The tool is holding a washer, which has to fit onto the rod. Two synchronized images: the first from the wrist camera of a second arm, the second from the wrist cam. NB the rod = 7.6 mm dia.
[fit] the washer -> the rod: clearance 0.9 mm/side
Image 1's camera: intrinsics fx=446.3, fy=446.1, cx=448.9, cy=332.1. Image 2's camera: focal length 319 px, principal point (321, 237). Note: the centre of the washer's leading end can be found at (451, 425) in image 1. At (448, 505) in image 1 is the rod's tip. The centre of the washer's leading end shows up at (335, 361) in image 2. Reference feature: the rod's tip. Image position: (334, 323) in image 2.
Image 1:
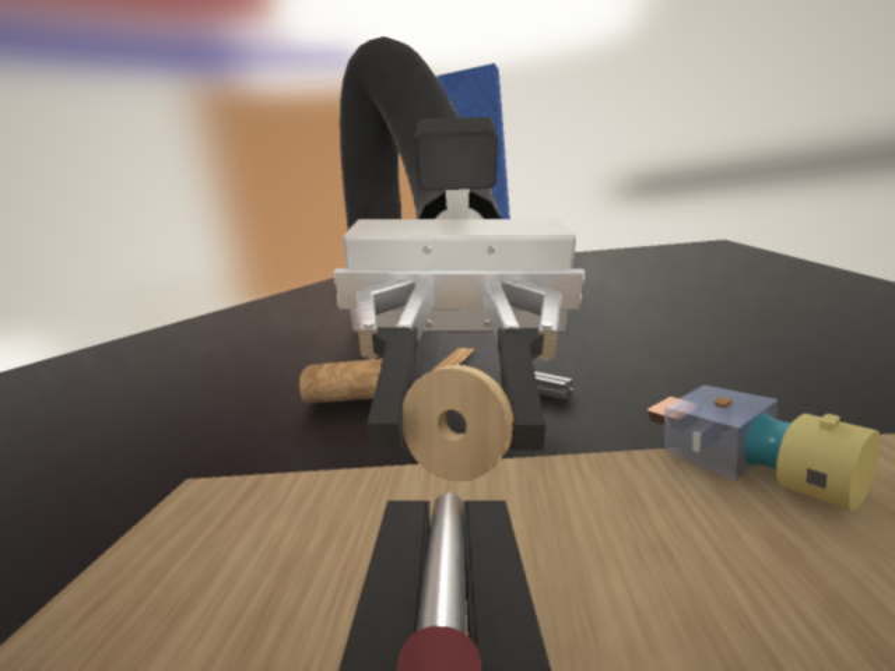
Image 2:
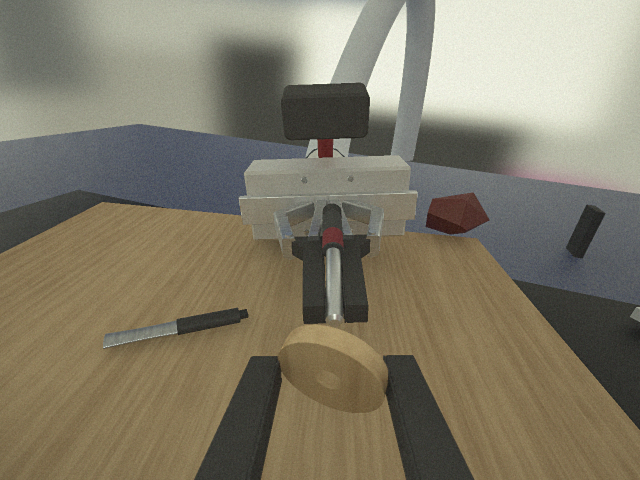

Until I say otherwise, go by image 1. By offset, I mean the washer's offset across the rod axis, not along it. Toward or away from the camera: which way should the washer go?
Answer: Away from the camera

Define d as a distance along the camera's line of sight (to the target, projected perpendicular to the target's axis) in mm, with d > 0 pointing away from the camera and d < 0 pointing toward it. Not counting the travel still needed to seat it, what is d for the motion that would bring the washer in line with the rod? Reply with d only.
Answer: 12.6

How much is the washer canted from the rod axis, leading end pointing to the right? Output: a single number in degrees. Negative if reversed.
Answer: -20

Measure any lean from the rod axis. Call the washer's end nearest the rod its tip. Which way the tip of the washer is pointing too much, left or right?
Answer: It points too much to the left.
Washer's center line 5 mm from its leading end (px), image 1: (457, 420)
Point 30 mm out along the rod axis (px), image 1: (451, 460)
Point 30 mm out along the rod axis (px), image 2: (336, 395)
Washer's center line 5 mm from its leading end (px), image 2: (330, 374)
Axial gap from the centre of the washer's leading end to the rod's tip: 25.4 mm
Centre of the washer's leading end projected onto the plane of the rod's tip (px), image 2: (334, 301)
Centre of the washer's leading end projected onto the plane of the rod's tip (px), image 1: (449, 454)

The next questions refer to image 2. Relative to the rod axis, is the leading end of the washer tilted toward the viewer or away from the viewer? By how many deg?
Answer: 0°
